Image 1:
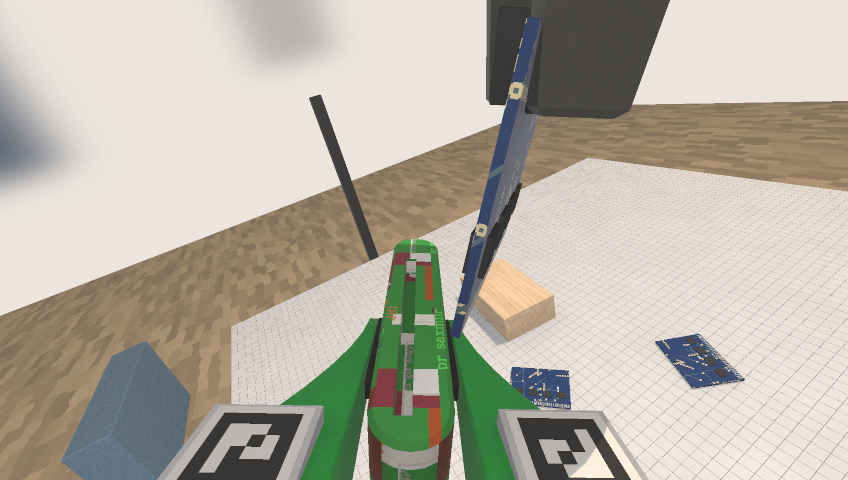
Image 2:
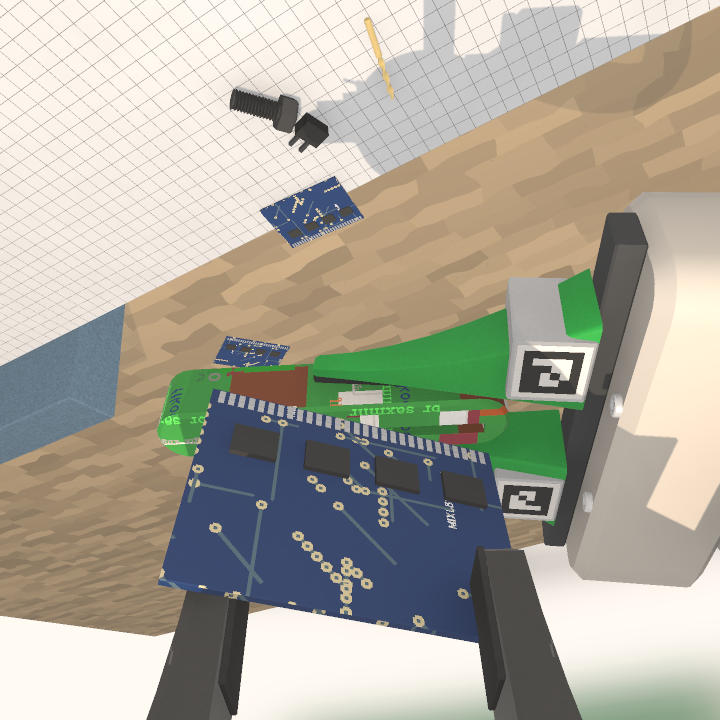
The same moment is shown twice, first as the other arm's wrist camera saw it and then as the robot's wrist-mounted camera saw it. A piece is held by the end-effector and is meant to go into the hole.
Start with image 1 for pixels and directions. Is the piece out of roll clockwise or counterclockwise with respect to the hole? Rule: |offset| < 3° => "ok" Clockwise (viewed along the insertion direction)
Clockwise
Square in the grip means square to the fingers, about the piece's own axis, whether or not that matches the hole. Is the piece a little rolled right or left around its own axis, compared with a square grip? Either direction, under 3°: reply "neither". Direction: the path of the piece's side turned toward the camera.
Left
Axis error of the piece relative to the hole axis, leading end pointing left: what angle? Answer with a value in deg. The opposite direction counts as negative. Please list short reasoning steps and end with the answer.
Leading end at (486, 267)
30 mm back along its center line: (520, 141)
If it were straight, that would be at (501, 139)
The difference has a component of 19.0 px right
At about 4.88 px/mm, that's 19.0 / 4.88 = 3.9 mm
Its tail end leans asin(3.9 / 30) = 7° that way, so its leading end points left
Answer: 7
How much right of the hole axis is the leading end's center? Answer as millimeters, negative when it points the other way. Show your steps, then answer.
Leading end at (486, 267), hole at (408, 311)
Gap along the axis ≈ 13.5 mm
Pushed straight in, it lands at (481, 314)
Its miss has a component of 72.6 px right
Scale that way ≈ 3.91 px/mm
Offset = 72.6 / 3.91 = 18.6 mm
Answer: 18.6
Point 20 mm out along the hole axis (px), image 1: (410, 240)
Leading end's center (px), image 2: (355, 424)
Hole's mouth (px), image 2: (357, 434)
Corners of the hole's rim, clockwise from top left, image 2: (229, 435), (485, 423), (484, 432), (232, 444)
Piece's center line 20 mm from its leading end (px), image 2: (355, 494)
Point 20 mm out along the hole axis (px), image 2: (358, 502)
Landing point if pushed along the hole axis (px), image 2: (354, 379)
